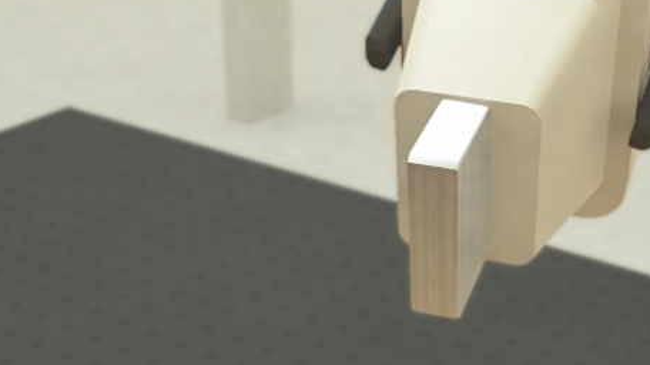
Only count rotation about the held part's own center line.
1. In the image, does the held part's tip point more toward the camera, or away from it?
Toward
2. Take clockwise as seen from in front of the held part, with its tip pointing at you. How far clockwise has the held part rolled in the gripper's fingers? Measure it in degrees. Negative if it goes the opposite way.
-10
